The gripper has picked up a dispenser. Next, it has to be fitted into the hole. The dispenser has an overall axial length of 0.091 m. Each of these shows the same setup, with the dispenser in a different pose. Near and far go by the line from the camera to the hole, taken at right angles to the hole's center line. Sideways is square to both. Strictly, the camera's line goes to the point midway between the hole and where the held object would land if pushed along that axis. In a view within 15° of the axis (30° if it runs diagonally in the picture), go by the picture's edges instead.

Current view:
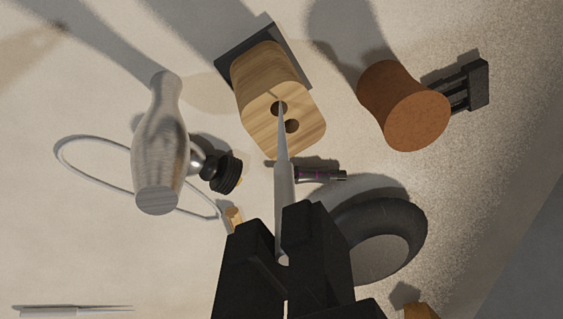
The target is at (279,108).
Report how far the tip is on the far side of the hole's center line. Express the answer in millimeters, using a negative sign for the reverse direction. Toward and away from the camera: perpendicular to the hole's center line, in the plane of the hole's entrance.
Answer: -4.1
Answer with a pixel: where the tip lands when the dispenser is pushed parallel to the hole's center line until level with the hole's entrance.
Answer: (279,100)

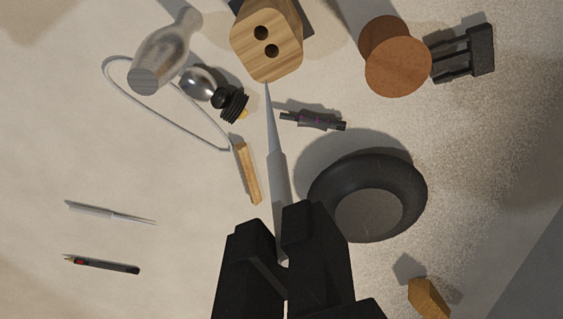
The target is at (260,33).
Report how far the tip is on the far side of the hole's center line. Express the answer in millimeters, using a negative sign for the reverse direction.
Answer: 0.3
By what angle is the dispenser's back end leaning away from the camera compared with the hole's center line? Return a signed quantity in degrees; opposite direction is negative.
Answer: 10
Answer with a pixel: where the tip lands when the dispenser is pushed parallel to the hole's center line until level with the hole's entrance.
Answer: (272,36)

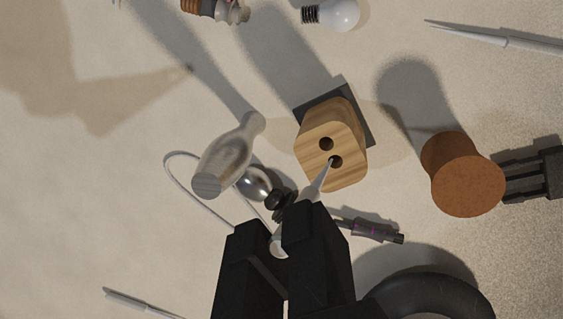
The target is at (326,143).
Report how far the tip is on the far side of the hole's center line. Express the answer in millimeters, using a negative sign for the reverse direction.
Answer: -2.4
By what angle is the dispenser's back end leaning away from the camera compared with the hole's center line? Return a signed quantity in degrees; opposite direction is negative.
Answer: -5
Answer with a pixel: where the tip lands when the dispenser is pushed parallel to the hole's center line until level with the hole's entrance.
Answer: (333,141)

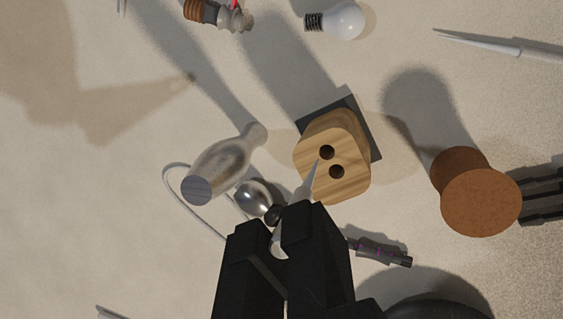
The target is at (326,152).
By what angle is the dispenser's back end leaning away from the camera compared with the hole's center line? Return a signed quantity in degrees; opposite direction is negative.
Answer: -1
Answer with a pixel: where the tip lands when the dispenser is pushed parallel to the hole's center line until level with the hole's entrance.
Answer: (320,151)

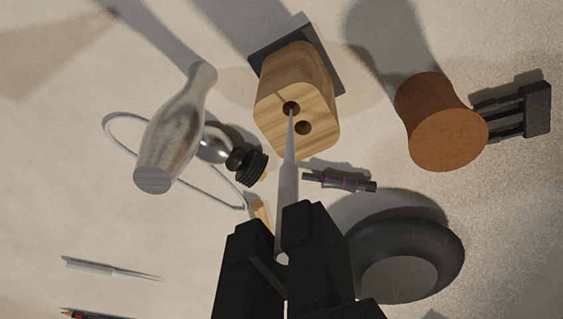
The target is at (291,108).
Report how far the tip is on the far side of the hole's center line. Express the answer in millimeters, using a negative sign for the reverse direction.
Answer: 0.0
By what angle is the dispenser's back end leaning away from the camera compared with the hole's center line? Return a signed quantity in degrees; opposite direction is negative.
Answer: 0
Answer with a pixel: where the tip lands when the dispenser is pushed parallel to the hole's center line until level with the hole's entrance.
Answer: (291,108)

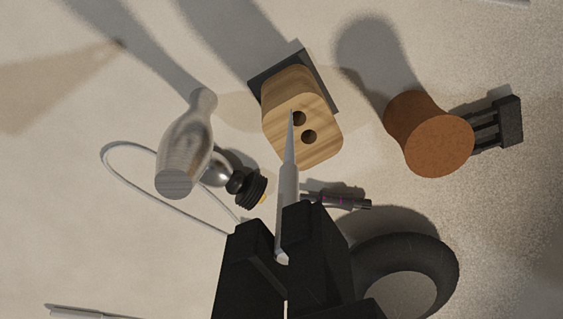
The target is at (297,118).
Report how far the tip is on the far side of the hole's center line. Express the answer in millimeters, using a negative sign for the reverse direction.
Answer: -9.9
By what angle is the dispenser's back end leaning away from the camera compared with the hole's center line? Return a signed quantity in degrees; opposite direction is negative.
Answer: 7
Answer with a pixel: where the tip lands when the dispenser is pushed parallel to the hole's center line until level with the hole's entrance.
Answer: (289,102)
